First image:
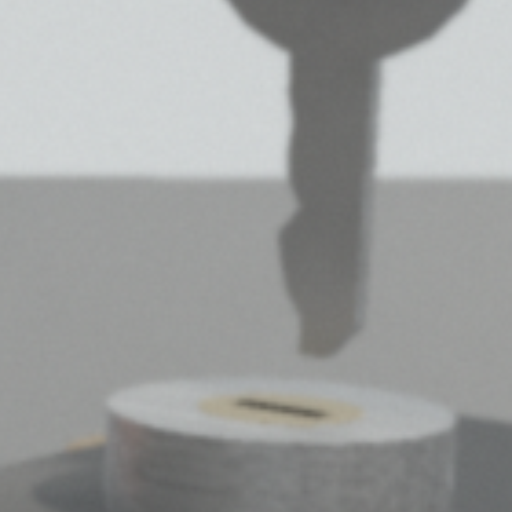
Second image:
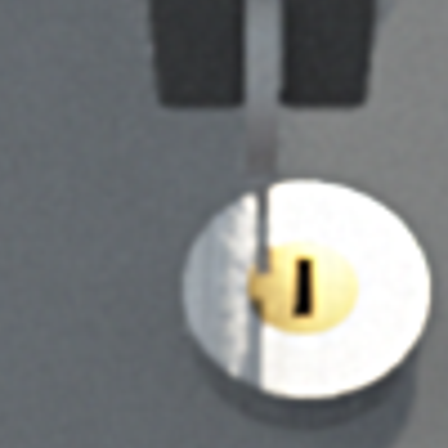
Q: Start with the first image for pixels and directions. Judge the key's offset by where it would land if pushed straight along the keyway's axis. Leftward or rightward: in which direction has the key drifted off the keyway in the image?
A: Rightward
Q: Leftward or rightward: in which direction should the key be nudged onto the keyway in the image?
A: Leftward
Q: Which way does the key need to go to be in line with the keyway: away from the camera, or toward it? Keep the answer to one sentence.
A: It needs to go toward the camera.
